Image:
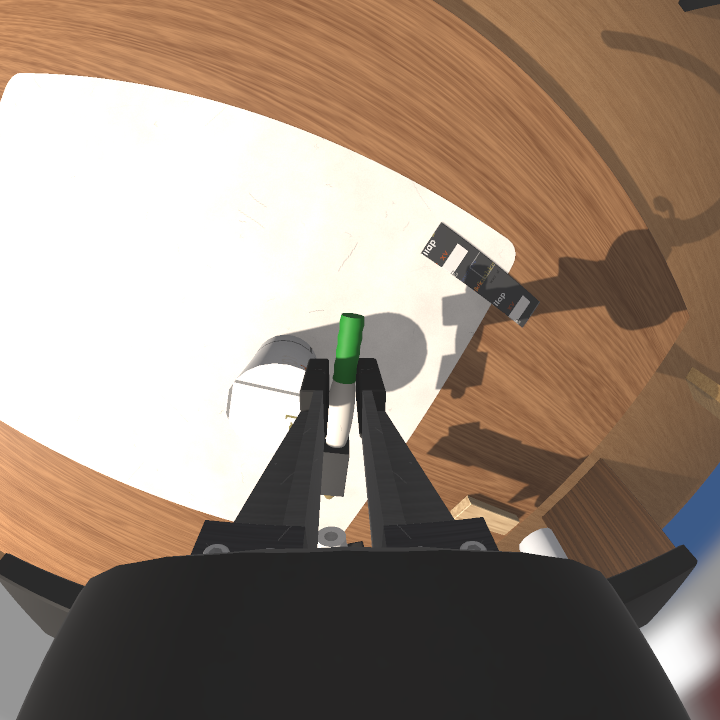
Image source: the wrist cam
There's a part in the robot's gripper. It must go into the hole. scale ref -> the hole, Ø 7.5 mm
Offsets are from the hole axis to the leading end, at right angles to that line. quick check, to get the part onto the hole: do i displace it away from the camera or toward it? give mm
toward the camera, 4.8 mm
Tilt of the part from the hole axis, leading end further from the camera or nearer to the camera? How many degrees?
Further, 4.6°
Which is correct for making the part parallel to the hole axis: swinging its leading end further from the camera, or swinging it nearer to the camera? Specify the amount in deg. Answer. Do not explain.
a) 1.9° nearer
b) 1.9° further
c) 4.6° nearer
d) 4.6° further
c
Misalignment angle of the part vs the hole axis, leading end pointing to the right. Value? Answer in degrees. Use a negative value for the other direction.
-7.3
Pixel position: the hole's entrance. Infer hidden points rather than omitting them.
[331, 536]
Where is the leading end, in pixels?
[328, 496]
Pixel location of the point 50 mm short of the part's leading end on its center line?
[339, 412]
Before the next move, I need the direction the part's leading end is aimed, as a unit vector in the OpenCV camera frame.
[-0.14, 0.92, 0.36]
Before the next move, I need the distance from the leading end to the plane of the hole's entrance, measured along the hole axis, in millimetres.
24.4 mm
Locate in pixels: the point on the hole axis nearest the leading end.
[329, 502]
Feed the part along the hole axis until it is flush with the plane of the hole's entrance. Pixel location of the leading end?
[330, 530]
